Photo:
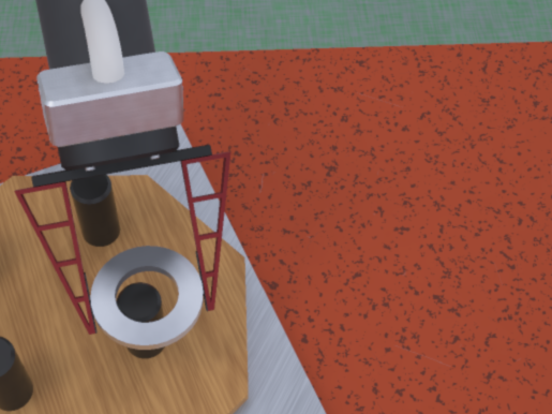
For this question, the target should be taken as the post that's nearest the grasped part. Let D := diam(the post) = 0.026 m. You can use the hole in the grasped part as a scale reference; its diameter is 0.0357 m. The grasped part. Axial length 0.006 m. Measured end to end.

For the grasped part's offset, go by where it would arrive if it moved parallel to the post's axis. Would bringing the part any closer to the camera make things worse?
Yes
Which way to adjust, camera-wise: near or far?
Far.
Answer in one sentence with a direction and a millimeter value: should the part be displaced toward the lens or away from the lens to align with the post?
It should be displaced 3.7 mm away from the lens.
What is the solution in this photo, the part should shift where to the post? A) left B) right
A
